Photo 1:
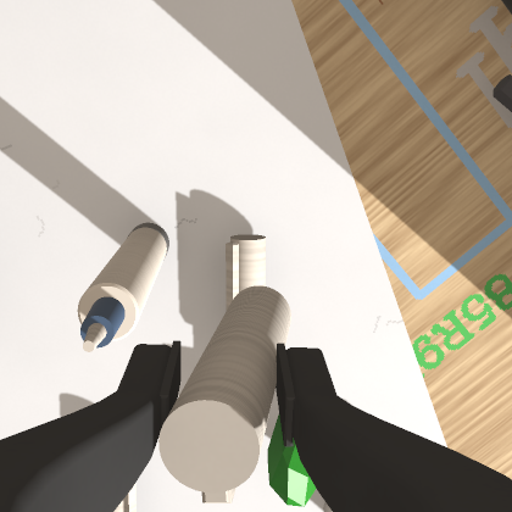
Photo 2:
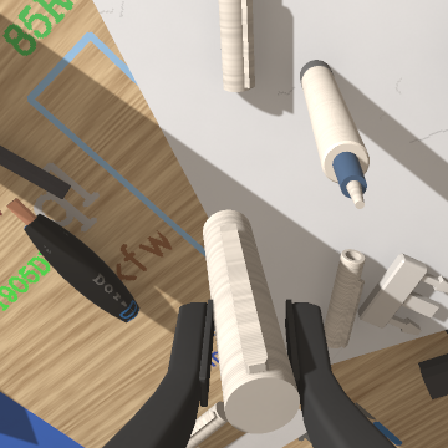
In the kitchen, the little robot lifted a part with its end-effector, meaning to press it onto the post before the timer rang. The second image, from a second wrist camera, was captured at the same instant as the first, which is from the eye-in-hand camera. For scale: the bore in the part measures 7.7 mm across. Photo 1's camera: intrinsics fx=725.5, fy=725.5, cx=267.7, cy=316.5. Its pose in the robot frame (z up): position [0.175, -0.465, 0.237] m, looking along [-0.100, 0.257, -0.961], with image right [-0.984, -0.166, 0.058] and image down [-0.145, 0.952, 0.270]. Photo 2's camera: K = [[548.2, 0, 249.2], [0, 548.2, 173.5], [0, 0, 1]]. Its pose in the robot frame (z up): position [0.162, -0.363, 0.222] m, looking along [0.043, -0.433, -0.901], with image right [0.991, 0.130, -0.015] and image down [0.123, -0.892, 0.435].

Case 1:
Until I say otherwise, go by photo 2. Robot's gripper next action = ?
Swing the part's tail end 9° left, pivoting on its leading end. Shift the part 32 mm right and 3 mm towards the camera. Then guide it straight on.
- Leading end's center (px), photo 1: [259, 316]
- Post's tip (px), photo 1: [88, 346]
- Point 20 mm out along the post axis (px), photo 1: [65, 386]
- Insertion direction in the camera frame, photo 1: [-0.06, -0.27, 0.96]
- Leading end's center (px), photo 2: [227, 230]
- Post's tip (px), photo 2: [360, 204]
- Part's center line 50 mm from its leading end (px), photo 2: [260, 394]
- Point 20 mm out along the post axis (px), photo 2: [376, 253]
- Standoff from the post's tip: 1 mm
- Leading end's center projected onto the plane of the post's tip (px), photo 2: [227, 228]
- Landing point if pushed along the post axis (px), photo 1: [259, 314]
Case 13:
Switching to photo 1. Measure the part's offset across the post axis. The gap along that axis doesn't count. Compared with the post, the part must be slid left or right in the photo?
Left
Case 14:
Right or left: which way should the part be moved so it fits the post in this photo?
left
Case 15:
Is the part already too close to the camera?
Yes
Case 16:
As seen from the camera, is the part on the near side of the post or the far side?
near
